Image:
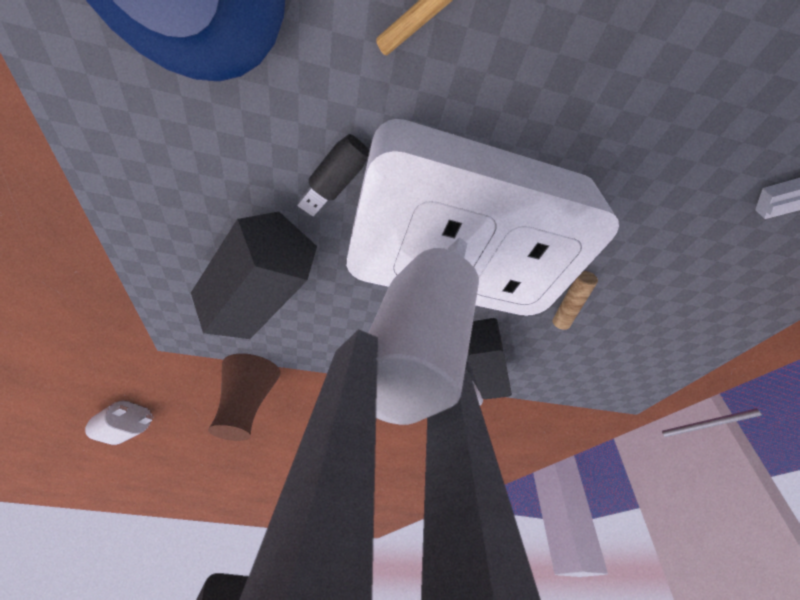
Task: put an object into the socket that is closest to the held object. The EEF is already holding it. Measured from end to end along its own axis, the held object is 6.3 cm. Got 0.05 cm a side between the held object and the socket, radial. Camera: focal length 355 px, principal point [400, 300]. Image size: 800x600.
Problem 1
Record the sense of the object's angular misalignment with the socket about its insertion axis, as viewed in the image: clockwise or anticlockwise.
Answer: clockwise
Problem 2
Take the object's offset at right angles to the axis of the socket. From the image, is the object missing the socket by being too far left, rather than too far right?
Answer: Yes
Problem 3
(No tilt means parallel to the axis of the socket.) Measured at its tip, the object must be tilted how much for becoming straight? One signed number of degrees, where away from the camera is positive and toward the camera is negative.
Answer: -7°
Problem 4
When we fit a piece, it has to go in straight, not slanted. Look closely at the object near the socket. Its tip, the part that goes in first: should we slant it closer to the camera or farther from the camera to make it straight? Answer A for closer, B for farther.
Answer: A
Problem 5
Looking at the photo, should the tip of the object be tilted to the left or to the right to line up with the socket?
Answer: To the left.
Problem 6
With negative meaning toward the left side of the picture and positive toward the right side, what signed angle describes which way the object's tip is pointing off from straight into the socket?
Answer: +13°
